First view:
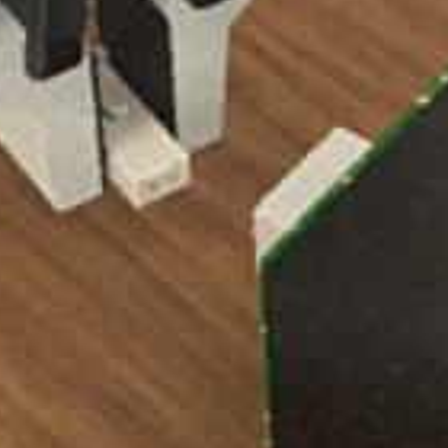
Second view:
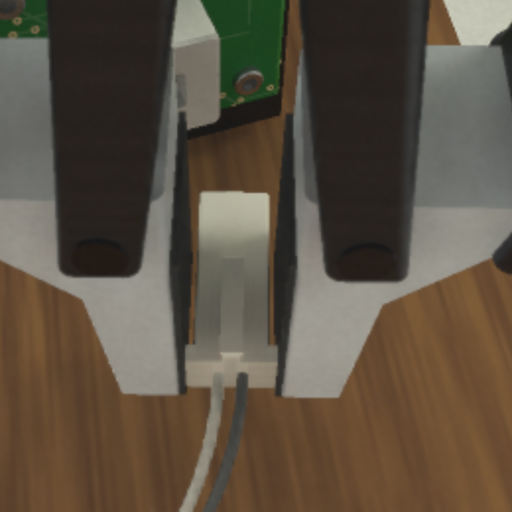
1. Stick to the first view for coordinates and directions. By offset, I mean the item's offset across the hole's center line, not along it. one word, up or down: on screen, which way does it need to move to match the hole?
up

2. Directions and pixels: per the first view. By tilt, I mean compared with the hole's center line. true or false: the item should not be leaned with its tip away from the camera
false

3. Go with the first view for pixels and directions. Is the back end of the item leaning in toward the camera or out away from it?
away

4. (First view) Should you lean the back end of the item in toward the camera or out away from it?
toward

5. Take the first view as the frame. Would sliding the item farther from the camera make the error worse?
No

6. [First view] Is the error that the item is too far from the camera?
No

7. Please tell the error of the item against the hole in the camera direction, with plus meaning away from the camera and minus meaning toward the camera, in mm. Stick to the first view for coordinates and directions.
-1 mm

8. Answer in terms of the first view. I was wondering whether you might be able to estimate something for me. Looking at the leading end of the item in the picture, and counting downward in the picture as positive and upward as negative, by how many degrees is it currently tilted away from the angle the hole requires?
+17°

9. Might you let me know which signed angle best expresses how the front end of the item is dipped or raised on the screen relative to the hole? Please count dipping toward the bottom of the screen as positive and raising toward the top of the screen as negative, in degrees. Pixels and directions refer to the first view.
+17°
